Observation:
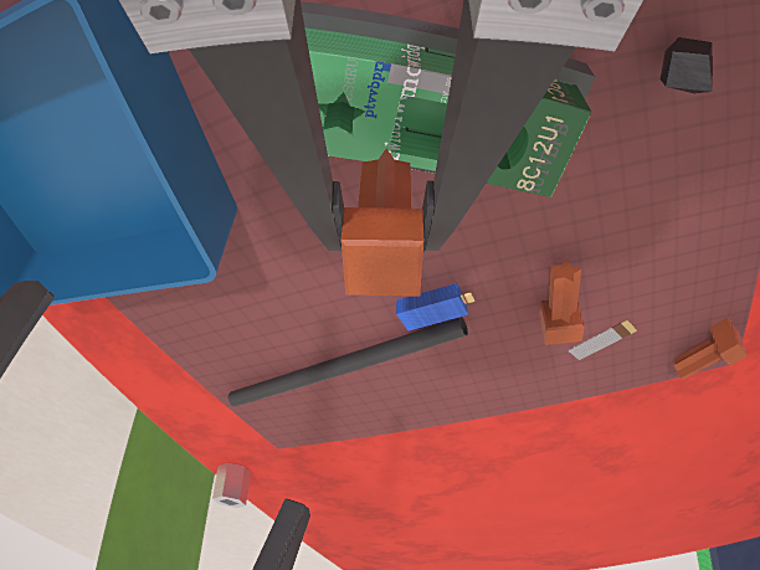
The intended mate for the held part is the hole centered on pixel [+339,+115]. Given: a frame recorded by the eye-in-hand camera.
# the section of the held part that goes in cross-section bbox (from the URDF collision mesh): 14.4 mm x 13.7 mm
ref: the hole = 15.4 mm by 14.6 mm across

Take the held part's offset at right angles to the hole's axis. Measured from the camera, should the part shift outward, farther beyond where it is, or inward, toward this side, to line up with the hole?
Inward
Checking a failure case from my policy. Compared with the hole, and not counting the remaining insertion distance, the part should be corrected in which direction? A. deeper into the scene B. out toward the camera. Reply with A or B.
B
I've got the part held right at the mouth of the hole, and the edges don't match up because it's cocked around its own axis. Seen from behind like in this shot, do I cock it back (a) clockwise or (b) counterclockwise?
a
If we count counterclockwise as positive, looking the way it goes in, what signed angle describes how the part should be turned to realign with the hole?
-10.8°
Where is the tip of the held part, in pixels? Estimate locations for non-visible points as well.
(386, 168)
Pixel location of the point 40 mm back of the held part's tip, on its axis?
(382, 261)
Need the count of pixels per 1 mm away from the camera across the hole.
2.8
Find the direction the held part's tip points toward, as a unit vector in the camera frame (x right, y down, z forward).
[0.04, -0.77, 0.63]
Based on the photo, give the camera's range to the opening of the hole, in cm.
16.8 cm
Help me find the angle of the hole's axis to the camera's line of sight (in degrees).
29.7°
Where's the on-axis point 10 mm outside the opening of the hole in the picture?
(336, 131)
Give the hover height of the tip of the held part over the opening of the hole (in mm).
11 mm
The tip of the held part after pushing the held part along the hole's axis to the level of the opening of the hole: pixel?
(387, 148)
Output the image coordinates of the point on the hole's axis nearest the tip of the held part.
(336, 133)
